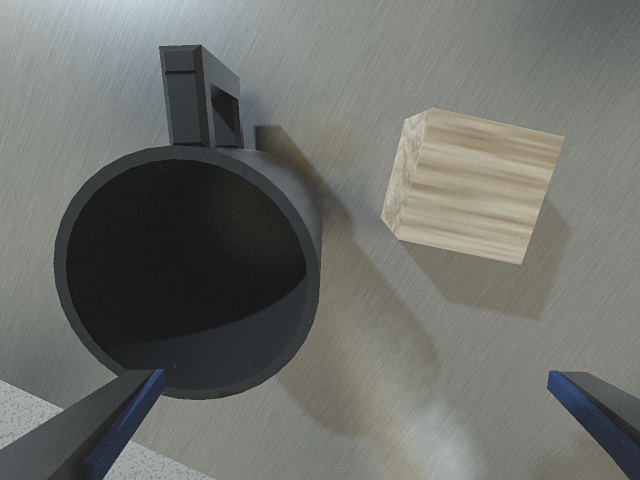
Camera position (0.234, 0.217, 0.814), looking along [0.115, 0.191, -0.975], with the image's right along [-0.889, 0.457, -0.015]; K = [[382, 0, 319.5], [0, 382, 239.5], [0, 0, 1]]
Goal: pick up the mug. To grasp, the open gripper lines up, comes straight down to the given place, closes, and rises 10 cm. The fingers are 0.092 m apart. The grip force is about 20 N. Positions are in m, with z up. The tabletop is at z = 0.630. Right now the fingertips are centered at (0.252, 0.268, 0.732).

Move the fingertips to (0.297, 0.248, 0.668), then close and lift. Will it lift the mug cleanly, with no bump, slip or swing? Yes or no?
Yes

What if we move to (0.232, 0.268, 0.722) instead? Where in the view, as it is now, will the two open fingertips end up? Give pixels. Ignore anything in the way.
(246, 325) and (601, 326)
